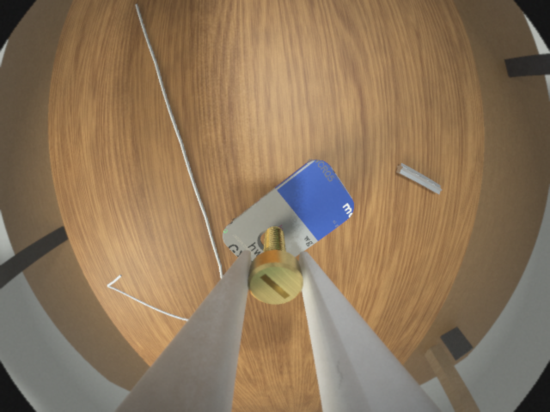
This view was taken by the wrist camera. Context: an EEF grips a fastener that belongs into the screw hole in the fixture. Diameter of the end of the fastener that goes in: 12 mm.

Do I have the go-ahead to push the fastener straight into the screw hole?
No. Move the fastener 0.25 cm left and 0.48 cm to the far side. Then slide it straight in.
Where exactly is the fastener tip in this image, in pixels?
(274, 234)
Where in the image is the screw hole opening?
(270, 241)
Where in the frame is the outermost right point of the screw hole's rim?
(280, 241)
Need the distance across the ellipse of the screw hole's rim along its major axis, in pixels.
20 px
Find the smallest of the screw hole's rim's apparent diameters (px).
18 px
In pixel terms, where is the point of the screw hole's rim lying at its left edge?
(260, 241)
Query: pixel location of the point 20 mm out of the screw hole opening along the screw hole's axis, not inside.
(270, 258)
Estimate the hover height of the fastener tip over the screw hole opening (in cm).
0.01 cm
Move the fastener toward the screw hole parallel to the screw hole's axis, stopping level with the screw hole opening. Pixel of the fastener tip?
(274, 234)
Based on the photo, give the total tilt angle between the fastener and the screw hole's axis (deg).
0 degrees
